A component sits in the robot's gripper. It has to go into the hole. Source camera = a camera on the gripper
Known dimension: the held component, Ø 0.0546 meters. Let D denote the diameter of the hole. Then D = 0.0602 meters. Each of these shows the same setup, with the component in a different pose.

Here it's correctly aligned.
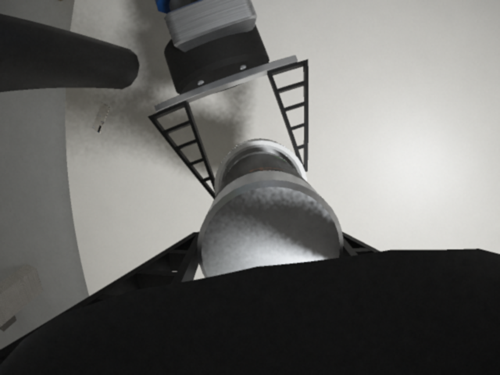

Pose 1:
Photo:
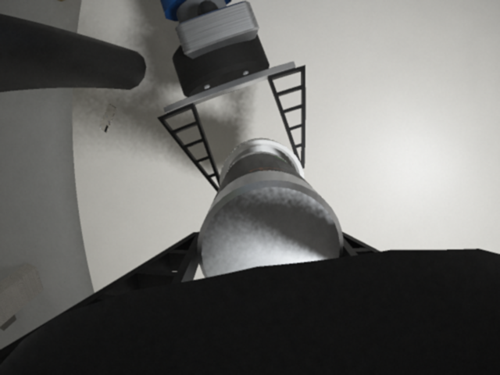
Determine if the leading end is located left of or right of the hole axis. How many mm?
Left, 2 mm

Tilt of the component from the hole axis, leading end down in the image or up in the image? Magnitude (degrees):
0°

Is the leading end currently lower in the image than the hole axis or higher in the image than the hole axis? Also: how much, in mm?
Higher, 1 mm

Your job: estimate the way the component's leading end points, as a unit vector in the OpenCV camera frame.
[0.00, -0.22, 0.98]

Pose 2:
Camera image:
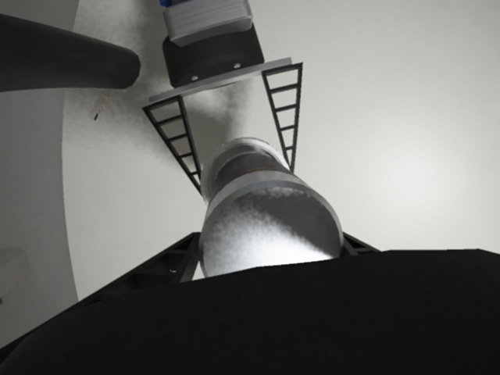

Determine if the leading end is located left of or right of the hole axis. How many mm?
Right, 4 mm

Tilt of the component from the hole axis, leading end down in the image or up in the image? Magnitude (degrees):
0°

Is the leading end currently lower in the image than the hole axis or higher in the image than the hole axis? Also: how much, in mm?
Lower, 1 mm

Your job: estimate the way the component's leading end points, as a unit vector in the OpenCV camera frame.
[-0.07, -0.22, 0.97]
